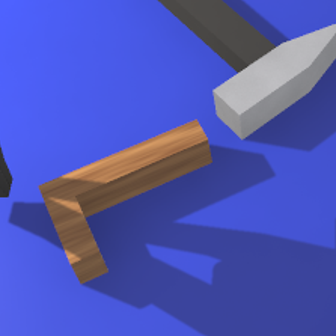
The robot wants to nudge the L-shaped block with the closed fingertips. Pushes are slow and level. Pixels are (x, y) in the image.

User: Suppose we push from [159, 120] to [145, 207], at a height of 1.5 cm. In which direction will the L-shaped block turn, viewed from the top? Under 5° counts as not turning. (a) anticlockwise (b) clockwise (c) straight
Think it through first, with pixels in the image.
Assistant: In the image, it goes mostly down.
The center of mass is at [114, 192].
The push's line passes right of the center of mass.
Pushing down, right of the center of mass, turns it clockwise.
Answer: b
